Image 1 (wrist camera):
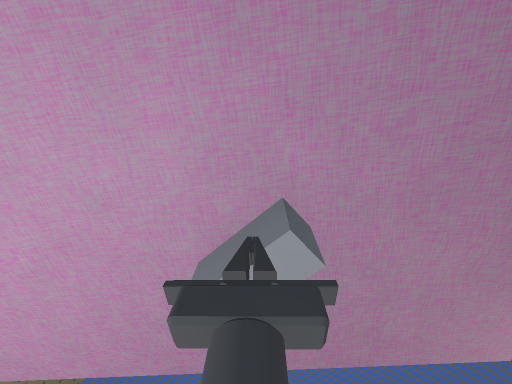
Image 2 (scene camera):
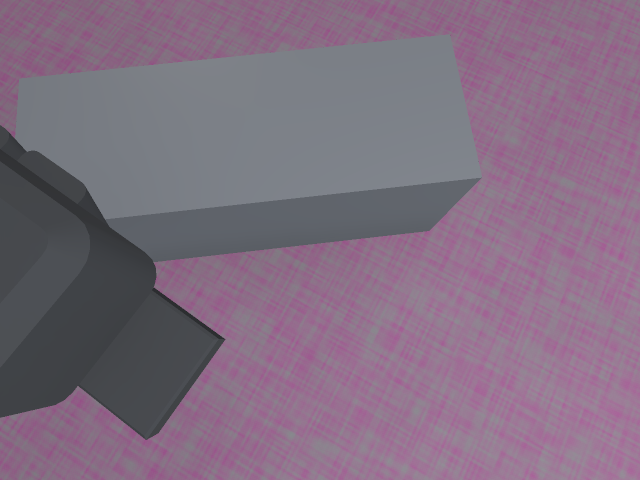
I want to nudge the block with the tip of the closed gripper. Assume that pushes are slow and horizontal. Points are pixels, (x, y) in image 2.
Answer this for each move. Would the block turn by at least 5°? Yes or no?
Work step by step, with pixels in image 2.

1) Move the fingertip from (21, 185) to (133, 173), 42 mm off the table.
Center of mass: (258, 167)
Looking along the push, its line passes 1 mm left of the center of mass.
That leaves almost no lever to turn it.
Answer: No
